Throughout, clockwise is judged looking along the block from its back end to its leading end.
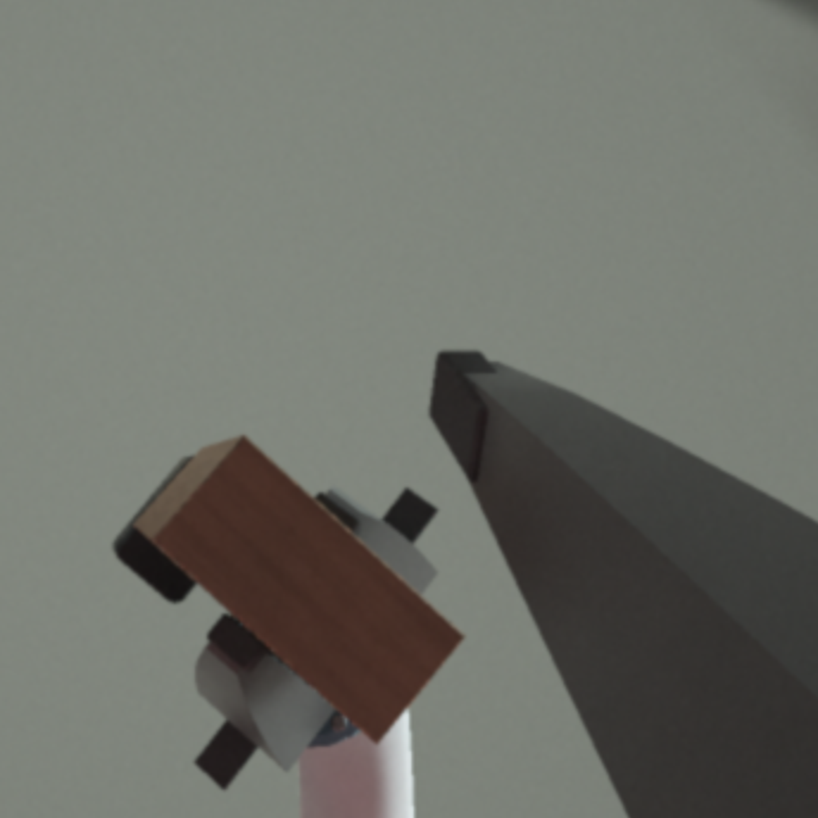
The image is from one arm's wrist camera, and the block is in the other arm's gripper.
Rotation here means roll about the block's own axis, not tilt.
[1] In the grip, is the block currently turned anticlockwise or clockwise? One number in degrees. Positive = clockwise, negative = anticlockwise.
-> -3
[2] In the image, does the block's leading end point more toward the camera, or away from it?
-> toward
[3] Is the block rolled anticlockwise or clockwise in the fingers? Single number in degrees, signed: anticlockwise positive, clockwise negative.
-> +3
